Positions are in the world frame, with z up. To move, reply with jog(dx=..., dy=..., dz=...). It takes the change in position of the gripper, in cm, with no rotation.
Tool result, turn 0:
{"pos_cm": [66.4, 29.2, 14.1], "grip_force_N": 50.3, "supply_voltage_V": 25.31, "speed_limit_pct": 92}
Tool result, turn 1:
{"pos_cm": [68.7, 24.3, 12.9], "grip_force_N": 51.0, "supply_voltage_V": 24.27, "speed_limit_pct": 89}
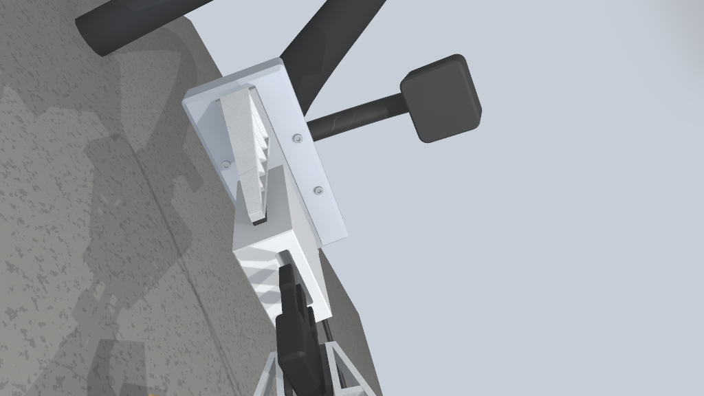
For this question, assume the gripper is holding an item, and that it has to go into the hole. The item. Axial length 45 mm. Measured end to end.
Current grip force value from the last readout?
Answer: 51.0 N
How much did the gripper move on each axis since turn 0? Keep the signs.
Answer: [2.3, -4.9, -1.2]
